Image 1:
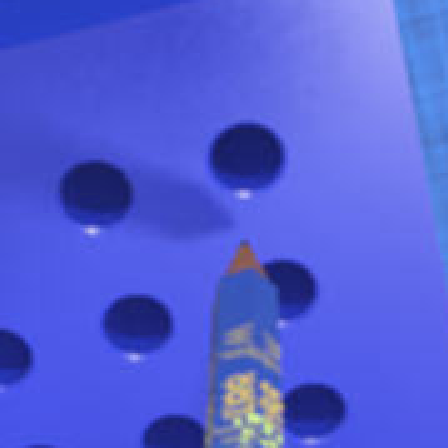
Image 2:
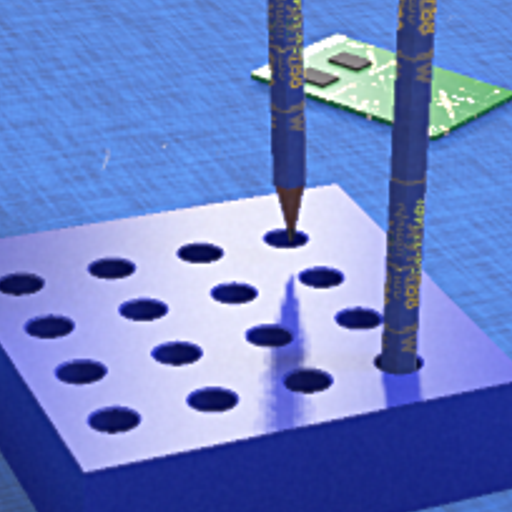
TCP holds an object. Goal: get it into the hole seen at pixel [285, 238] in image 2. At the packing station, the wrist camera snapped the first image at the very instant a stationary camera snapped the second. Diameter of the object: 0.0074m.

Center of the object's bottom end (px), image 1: [245, 242]
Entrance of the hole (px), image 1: [246, 159]
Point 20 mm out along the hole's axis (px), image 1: [257, 236]
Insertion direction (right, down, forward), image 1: [-0.01, -0.49, 0.87]
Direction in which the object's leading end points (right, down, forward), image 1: [0.05, -0.49, 0.87]
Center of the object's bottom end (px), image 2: [291, 241]
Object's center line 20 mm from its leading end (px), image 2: [289, 150]
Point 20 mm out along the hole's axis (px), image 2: [289, 148]
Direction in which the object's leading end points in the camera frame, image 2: [-0.03, 0.93, 0.37]
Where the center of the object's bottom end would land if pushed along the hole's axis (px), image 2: [290, 258]
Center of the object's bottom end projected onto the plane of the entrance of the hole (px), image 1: [243, 228]

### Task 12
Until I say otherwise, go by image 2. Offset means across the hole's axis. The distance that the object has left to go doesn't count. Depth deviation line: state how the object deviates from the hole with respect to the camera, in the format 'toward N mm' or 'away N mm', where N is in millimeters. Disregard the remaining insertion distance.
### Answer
toward 8.7 mm

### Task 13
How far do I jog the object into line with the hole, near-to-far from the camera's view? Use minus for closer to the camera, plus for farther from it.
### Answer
+8.7 mm

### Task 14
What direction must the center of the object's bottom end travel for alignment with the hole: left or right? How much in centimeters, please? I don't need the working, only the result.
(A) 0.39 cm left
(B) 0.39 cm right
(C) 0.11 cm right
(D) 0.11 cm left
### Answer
D

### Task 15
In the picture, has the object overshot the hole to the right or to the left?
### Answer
It has overshot to the right.

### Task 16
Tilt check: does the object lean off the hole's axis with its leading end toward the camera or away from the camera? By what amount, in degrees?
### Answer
1° away

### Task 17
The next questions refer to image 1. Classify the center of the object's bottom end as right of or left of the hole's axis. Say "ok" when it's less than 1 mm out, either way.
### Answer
Left

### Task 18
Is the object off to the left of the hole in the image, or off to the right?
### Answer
It's off to the left.
